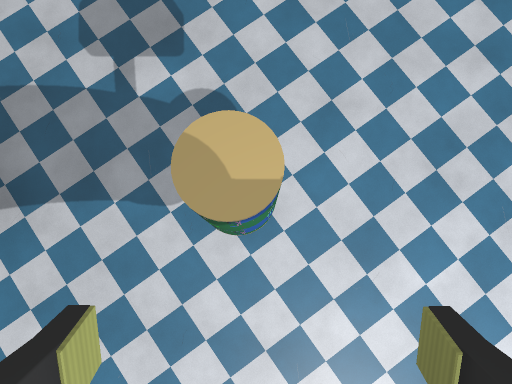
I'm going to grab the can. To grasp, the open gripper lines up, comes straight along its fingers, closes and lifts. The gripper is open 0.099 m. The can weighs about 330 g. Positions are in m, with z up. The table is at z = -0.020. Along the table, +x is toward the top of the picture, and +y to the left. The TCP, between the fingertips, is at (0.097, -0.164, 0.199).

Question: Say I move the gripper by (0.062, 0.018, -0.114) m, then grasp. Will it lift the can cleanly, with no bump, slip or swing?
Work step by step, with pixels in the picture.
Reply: Open fingertips: (148, 195) and (309, 196)
Their height above the table: 0.105 m
Way in: clear.
The fingers overlap it by 0.022 m from their tips.
Width at the pads: 0.063 m
Once gripped, the pads press on it about 15° from head-on.
Weight: about 330 g
Center of mass: (233, 184)
The pads can hold that.
Answer: Yes

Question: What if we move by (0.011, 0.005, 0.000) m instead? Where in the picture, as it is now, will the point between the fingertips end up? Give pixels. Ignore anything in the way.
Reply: (241, 297)

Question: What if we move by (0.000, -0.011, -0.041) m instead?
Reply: (284, 317)
